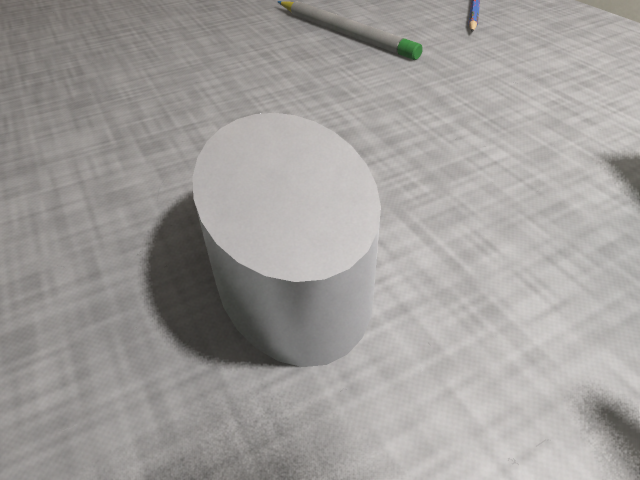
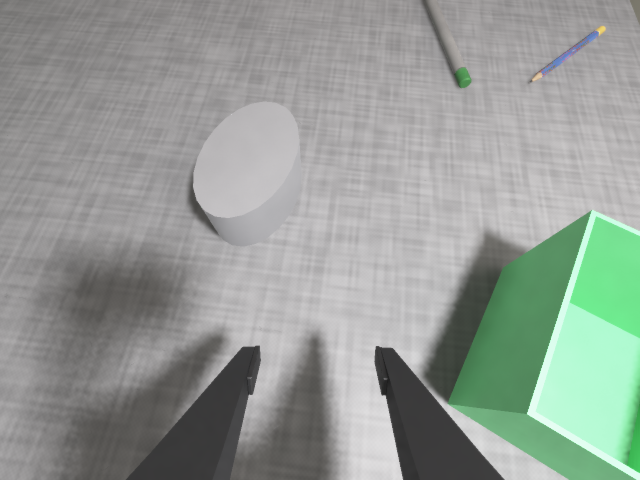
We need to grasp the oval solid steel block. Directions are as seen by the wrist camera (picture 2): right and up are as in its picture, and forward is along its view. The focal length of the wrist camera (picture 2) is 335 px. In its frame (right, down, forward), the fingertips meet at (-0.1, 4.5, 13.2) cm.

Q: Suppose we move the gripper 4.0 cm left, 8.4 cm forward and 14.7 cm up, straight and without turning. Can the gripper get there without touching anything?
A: Yes

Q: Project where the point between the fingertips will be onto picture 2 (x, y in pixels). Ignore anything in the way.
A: (256, 81)

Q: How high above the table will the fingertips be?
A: 6.5 cm

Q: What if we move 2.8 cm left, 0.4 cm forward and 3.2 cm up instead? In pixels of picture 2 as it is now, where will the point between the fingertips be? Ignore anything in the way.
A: (248, 270)

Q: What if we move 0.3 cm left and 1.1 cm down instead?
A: (309, 379)

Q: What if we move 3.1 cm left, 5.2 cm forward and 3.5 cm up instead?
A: (261, 257)

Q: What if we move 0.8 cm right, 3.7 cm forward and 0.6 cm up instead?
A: (333, 317)

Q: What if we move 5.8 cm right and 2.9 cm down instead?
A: (464, 425)

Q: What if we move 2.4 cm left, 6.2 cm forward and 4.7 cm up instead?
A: (276, 236)

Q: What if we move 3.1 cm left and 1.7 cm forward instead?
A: (249, 340)
